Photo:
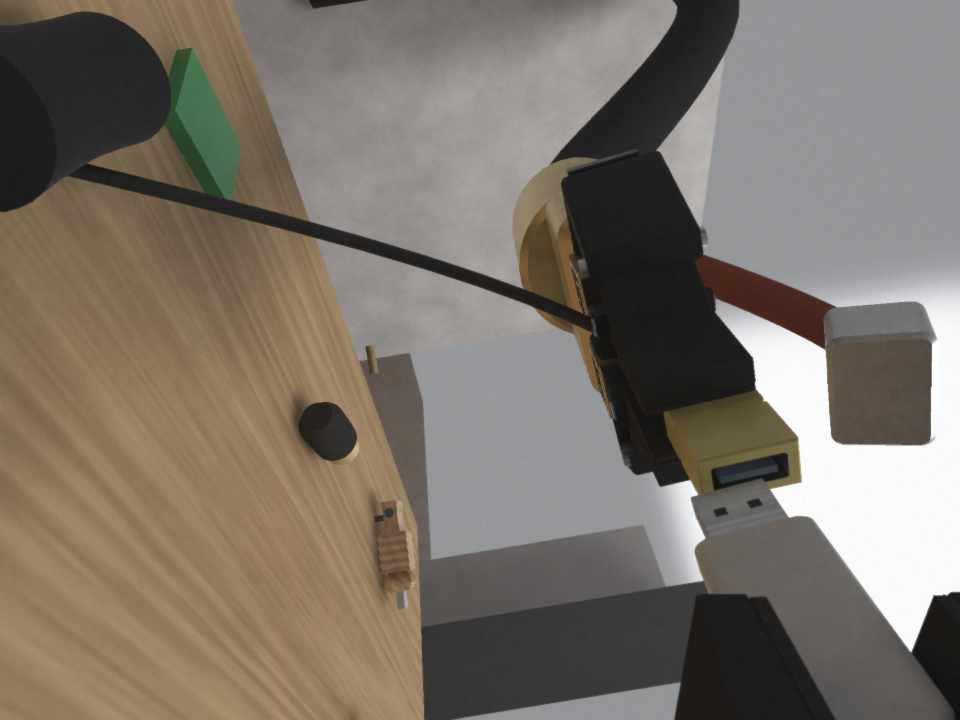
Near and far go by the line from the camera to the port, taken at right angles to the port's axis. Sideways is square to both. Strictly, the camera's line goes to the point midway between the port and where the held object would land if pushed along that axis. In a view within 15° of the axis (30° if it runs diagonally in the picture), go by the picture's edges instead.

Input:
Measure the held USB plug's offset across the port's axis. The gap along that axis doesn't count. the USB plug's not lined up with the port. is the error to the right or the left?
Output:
to the left
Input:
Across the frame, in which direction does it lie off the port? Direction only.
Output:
left
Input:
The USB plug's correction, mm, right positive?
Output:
5 mm
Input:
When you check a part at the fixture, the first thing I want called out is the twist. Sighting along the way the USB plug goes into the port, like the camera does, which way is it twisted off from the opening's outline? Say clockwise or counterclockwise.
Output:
counterclockwise
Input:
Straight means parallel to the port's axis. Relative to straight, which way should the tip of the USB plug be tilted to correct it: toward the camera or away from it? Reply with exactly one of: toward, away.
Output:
toward
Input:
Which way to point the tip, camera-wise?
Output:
Toward the camera.
